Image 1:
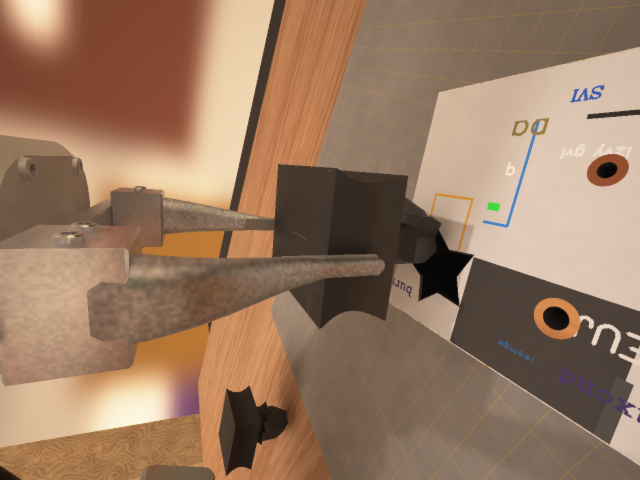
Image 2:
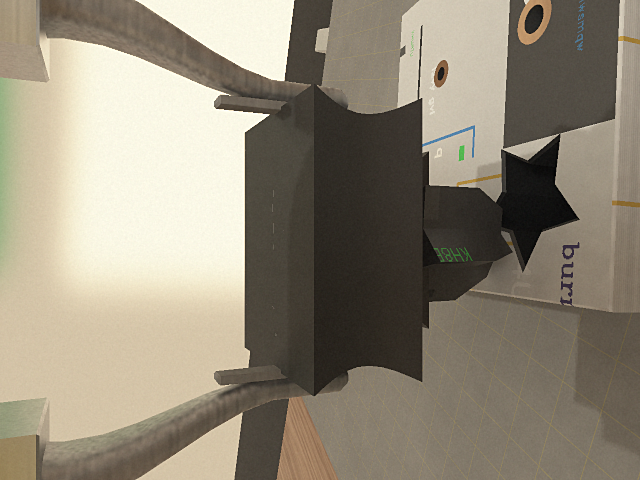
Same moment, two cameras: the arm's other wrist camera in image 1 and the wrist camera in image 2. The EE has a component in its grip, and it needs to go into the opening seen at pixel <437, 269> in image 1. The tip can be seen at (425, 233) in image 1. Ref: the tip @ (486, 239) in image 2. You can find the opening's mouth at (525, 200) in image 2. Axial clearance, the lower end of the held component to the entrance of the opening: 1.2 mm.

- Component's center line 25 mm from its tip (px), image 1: (378, 232)
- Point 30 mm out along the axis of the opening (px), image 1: (381, 265)
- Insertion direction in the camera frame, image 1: [0.88, 0.09, 0.47]
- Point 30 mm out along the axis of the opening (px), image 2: (417, 189)
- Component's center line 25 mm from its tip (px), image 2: (408, 239)
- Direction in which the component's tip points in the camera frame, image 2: [0.91, 0.00, 0.40]
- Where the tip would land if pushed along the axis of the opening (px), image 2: (490, 240)
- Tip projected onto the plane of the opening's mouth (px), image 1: (427, 233)

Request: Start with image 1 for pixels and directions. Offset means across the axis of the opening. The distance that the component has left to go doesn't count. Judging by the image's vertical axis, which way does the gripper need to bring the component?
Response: Down

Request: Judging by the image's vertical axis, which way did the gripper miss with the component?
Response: Up

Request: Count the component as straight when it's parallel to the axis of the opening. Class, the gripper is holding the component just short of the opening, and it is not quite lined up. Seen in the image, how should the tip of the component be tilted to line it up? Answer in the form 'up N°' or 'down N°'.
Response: down 5°

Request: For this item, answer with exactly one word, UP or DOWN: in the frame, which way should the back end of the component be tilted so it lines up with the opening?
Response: UP

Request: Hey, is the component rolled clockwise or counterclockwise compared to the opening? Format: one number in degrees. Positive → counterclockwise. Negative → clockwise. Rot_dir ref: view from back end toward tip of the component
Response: 0

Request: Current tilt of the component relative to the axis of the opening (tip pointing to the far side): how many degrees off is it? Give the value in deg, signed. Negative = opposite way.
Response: -4

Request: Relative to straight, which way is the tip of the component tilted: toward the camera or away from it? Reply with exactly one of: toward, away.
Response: toward

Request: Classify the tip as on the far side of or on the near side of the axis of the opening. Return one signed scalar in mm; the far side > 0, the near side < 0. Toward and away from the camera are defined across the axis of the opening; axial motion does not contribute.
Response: 7

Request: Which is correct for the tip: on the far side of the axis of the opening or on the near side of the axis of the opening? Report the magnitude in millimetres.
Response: Far side, 7 mm

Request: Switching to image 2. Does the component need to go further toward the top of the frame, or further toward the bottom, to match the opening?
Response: Further toward the top

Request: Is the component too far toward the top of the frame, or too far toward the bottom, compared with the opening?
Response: Too far toward the bottom
